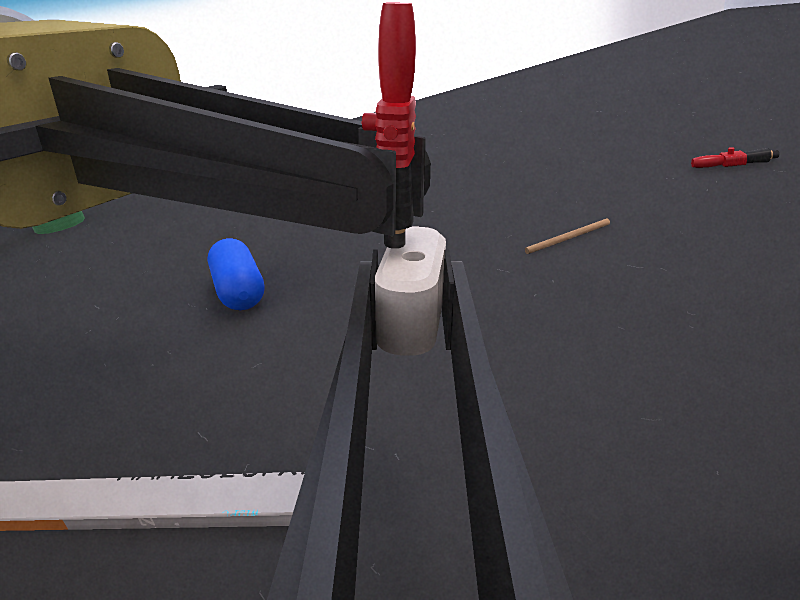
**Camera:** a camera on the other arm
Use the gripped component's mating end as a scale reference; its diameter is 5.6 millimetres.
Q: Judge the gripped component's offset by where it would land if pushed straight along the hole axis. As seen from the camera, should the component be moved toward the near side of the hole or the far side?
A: near
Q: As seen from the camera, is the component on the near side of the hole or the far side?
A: far
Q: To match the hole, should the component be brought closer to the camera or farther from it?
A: Closer
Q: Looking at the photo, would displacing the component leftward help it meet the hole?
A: No
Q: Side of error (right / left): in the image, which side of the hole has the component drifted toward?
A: Left
